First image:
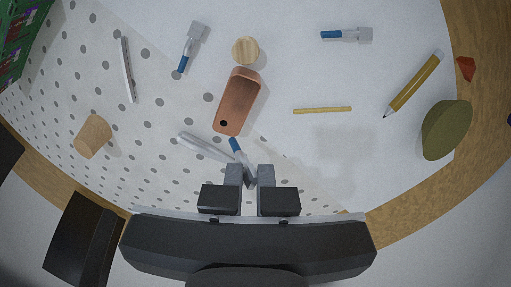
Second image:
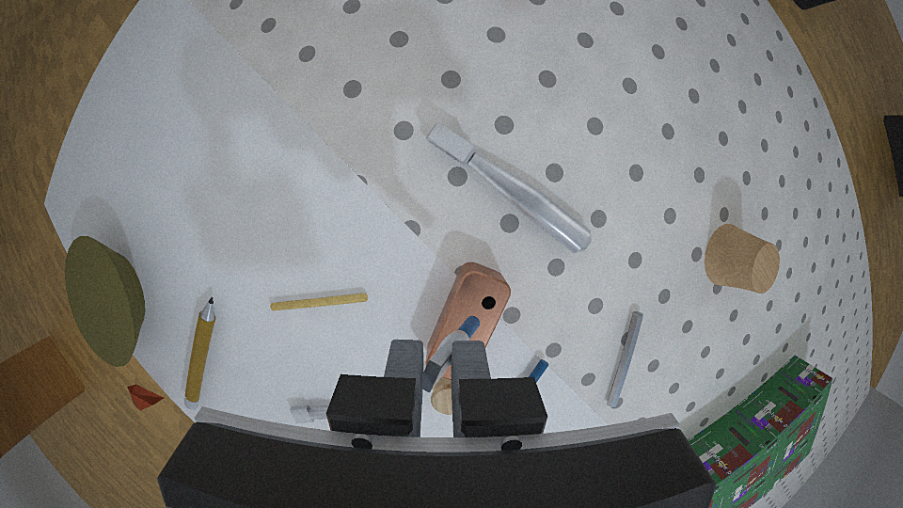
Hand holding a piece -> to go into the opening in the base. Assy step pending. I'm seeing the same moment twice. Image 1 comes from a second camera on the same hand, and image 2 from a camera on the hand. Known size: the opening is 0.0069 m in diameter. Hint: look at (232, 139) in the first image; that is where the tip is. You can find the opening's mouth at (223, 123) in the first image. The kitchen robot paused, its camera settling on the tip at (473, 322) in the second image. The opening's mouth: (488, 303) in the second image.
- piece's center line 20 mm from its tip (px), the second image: (458, 341)
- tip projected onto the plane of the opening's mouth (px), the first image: (234, 123)
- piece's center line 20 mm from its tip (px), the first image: (239, 155)
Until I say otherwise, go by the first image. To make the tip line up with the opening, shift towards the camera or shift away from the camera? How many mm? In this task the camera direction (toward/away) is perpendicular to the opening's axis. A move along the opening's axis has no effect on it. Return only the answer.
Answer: 2.5 mm away
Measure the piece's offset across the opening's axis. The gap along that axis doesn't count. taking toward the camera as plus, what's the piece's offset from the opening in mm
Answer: +2.5 mm
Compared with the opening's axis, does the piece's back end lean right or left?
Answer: right
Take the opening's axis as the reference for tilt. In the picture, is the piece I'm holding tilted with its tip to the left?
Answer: Yes
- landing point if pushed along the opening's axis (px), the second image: (468, 303)
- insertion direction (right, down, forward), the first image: [0.00, -0.66, 0.75]
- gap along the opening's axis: 23.7 mm
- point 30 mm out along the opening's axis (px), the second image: (497, 326)
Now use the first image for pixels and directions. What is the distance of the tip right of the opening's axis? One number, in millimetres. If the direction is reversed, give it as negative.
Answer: 9.9
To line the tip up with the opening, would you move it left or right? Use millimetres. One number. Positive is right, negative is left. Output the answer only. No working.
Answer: -9.9
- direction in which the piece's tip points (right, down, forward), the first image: [-0.38, -0.62, 0.69]
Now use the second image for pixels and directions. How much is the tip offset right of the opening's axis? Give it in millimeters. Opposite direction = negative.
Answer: -9.8
